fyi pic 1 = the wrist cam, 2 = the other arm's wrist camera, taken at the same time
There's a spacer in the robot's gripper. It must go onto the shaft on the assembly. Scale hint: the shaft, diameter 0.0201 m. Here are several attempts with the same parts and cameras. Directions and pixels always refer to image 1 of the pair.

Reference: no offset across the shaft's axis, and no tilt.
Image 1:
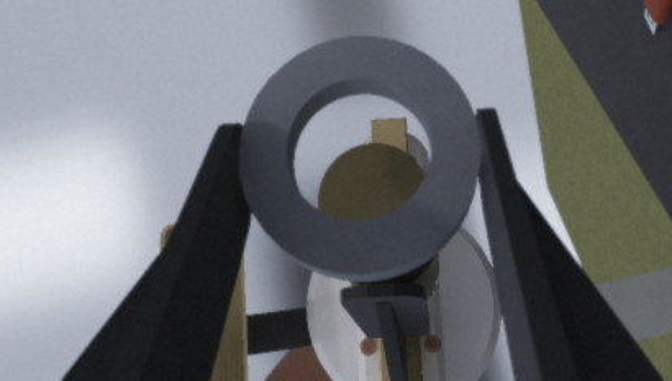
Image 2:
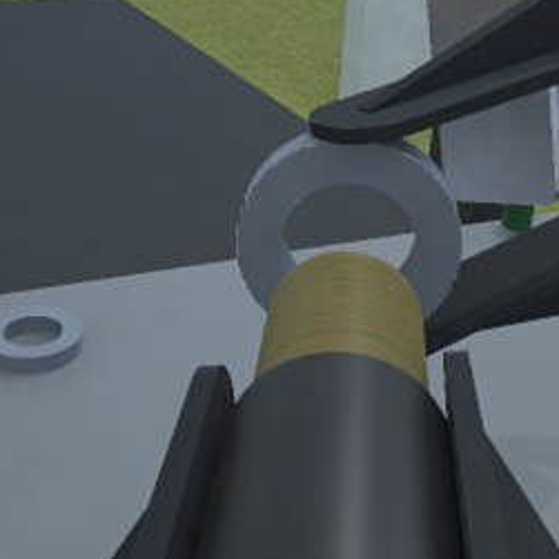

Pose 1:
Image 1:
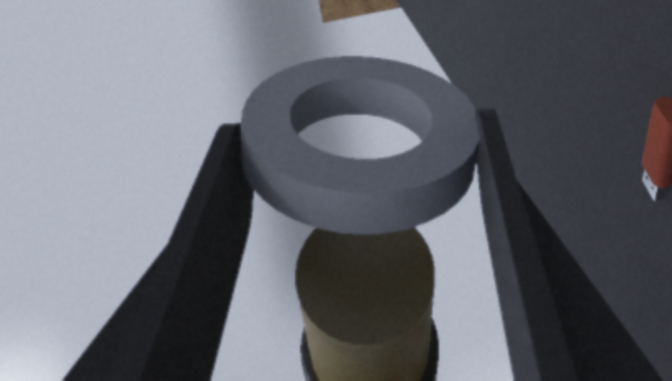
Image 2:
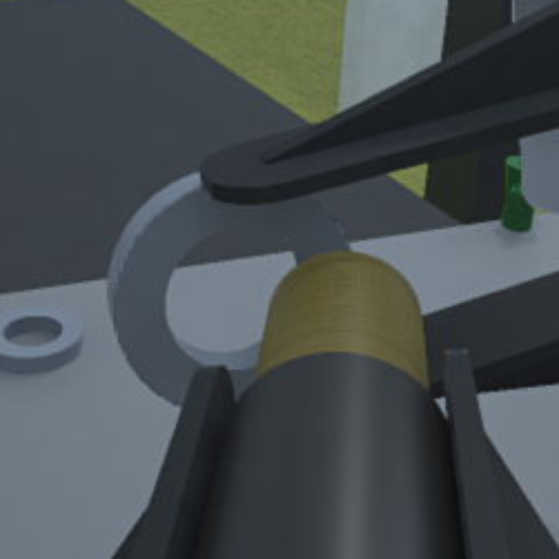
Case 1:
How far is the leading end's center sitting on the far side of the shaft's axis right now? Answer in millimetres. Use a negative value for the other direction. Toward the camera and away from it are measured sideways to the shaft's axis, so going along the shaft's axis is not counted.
14.5

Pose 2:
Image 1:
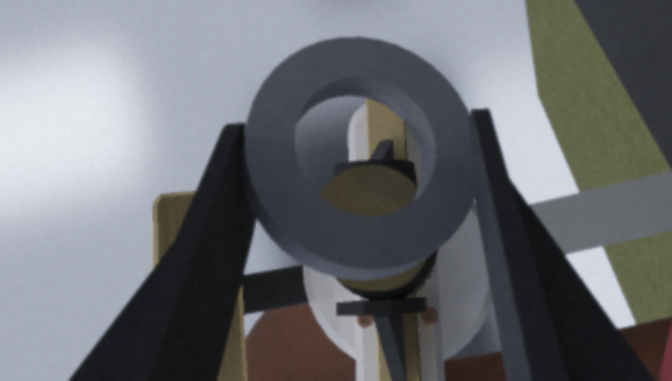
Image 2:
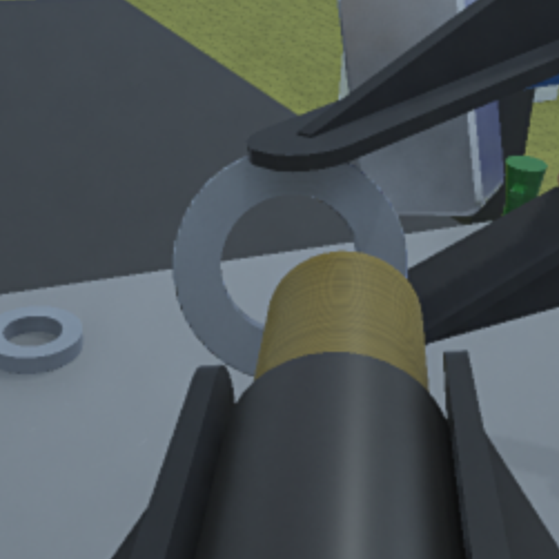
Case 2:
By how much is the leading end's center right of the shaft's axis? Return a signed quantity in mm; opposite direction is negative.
-1.0
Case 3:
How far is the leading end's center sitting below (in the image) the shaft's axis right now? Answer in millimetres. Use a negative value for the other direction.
-8.1
